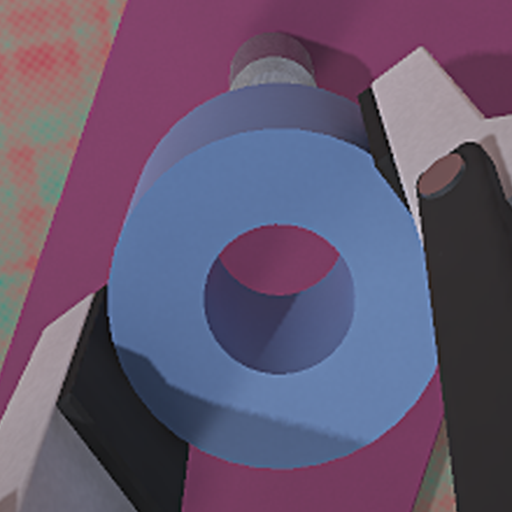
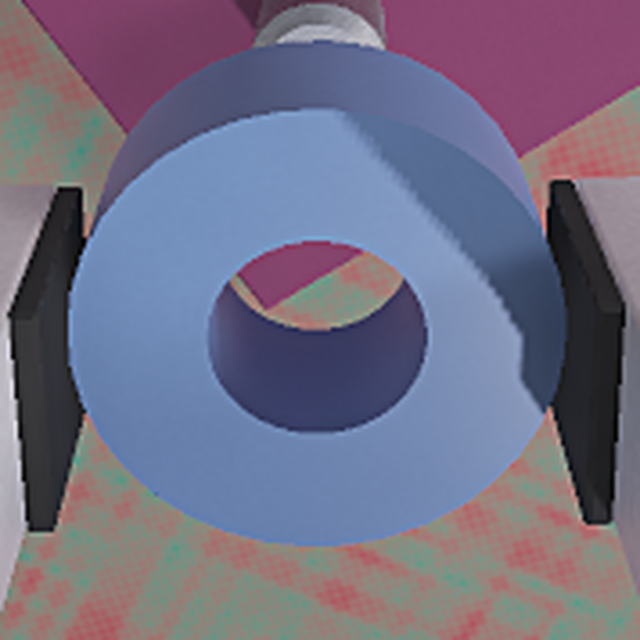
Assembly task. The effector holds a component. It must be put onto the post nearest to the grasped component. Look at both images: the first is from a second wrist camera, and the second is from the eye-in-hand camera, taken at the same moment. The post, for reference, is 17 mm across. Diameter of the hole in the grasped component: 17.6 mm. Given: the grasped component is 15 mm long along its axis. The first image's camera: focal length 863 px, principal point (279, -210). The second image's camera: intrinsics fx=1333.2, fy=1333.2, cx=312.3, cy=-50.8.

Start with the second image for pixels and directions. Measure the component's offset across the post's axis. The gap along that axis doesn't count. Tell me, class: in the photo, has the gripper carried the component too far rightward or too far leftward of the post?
It has carried it too far rightward.
